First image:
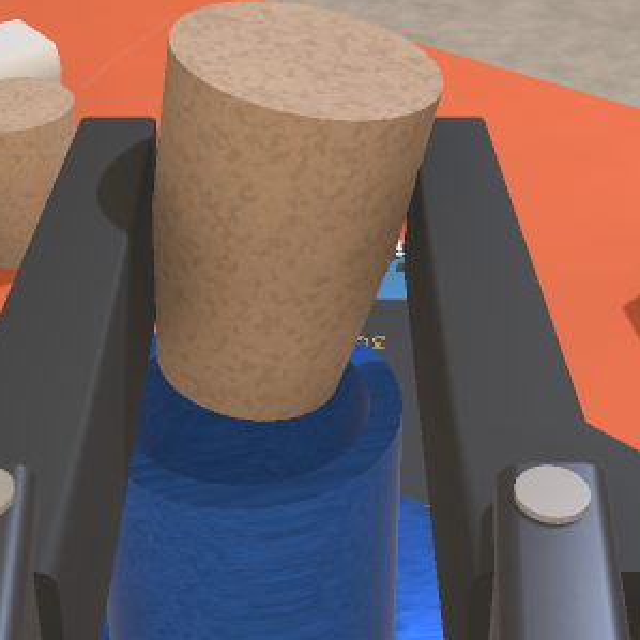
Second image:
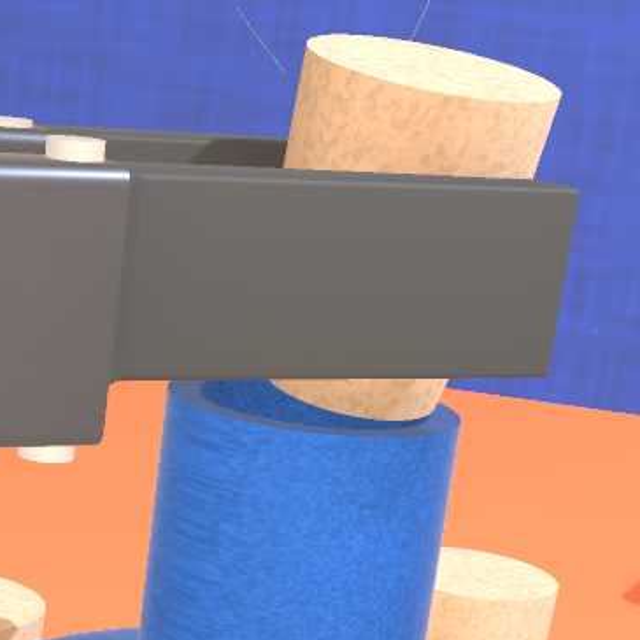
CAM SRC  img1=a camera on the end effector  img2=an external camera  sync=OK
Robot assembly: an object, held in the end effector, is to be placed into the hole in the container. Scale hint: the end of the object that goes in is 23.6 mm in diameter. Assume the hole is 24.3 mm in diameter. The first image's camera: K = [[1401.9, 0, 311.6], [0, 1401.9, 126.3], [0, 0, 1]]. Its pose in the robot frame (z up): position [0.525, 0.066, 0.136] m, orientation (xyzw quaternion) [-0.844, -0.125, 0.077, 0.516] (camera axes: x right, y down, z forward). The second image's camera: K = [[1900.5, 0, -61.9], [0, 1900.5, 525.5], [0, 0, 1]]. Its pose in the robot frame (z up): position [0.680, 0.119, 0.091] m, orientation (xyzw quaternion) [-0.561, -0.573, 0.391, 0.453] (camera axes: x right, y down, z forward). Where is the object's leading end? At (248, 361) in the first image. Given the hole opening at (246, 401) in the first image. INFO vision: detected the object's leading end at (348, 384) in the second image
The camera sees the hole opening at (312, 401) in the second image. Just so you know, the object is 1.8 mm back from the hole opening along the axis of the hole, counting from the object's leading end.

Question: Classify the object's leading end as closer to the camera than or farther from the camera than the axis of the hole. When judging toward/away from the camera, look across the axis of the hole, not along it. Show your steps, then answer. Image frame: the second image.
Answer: The second image: bottom at (348, 384), hole at (312, 401)
The first image: bottom at (248, 361), hole at (246, 401)
Let g be the gap along the axis, d the offset away from the second image's camera, and s the offset to the right in the second image
s ≈ 3.5 mm
In the second image it looks 2.2 mm out along the axis: 0.98 g + 0.2 d = 2.2
In the first image it looks 0.3 mm across the axis (right is positive): -0.82 d + 0.58 s = 0.3
Solving: g = 1.8 mm, d = 2.1 mm
Final answer: farther
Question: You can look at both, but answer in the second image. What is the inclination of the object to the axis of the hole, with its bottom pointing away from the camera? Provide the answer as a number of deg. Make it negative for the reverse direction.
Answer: 8
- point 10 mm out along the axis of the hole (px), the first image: (244, 316)
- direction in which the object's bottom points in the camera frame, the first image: [-0.18, 0.88, 0.43]
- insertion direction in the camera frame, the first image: [0.00, 0.89, 0.46]
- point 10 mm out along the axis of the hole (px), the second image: (325, 307)
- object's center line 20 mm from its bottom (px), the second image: (396, 202)
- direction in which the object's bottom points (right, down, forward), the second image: [-0.15, 0.89, 0.43]
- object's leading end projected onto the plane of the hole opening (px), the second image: (346, 401)
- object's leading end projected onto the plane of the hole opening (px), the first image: (248, 375)
